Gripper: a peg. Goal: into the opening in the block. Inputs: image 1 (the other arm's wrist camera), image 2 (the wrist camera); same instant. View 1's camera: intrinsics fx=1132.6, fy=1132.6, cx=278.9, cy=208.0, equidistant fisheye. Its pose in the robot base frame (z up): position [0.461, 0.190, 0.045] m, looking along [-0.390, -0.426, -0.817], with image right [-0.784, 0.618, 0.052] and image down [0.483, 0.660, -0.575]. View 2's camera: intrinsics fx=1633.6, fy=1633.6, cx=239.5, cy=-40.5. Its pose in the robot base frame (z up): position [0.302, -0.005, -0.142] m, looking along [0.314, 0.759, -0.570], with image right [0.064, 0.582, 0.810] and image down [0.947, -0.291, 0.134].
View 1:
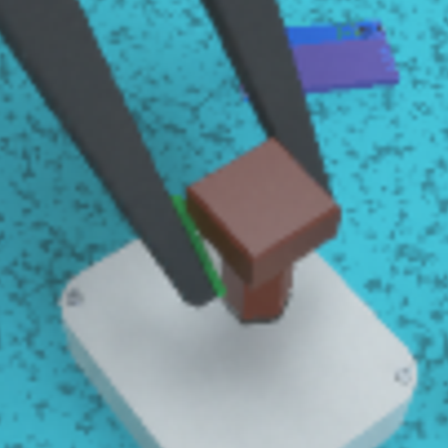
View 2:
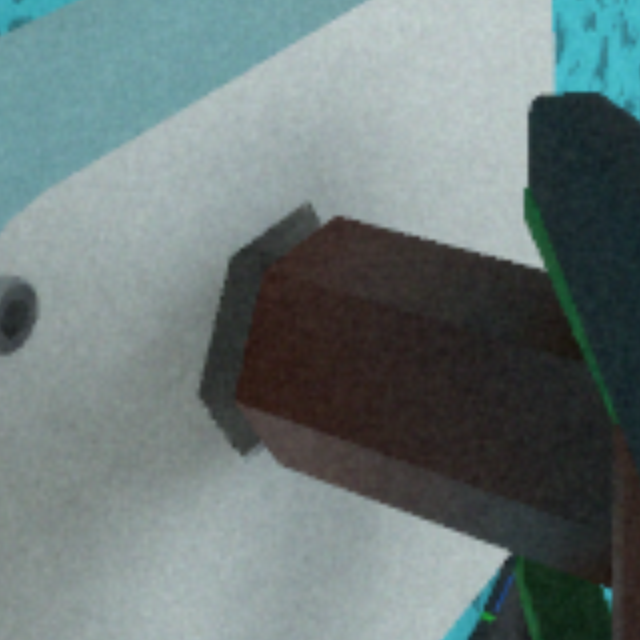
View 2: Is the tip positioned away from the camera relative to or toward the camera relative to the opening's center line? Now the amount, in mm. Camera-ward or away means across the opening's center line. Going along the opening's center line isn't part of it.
away, 0.1 mm
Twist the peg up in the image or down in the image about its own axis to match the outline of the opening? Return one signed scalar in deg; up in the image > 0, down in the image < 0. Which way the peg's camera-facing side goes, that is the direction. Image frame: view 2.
0
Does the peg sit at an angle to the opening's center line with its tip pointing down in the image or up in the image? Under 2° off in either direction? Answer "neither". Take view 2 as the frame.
neither
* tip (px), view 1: (256, 291)
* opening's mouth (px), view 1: (255, 295)
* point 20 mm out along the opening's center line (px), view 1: (258, 253)
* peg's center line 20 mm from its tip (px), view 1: (259, 248)
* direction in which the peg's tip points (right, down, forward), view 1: [-0.05, 0.57, 0.82]
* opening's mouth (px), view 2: (277, 331)
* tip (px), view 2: (303, 337)
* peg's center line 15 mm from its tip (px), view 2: (492, 397)
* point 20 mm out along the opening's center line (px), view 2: (529, 412)
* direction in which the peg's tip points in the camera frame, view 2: [-0.81, -0.13, 0.57]
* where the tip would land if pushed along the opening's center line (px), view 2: (278, 329)
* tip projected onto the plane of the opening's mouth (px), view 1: (256, 295)
